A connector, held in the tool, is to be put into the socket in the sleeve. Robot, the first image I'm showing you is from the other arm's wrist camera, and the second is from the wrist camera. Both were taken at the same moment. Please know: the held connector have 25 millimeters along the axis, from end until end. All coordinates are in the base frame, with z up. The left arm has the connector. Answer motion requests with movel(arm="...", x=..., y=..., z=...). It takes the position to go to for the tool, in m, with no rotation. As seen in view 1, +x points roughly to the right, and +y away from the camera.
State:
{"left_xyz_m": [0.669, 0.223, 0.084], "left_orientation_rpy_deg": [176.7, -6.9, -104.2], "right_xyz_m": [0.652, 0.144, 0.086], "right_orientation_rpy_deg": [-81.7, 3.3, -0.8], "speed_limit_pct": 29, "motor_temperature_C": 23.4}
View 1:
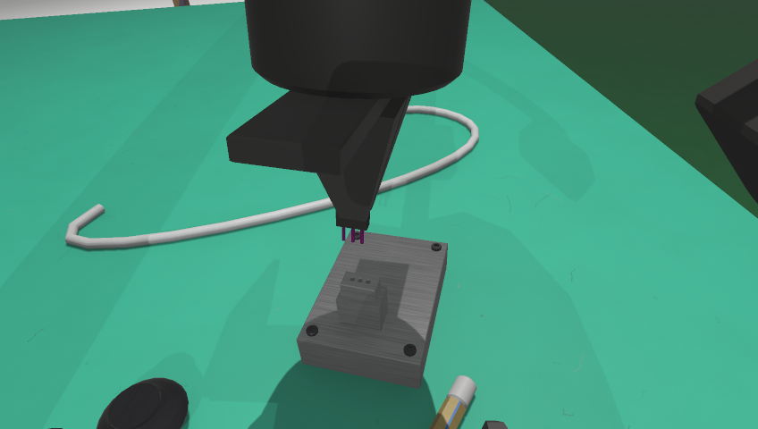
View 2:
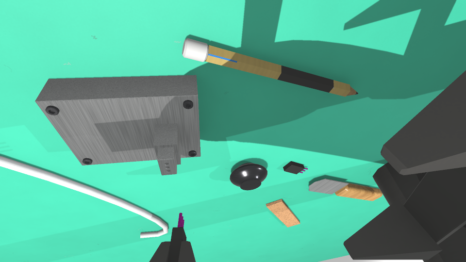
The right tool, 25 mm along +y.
movel(arm="right", x=0.652, y=0.169, z=0.086)

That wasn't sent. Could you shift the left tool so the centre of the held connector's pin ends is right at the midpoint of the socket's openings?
movel(arm="left", x=0.670, y=0.231, z=0.055)

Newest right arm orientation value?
[-81.7, 3.3, -0.8]
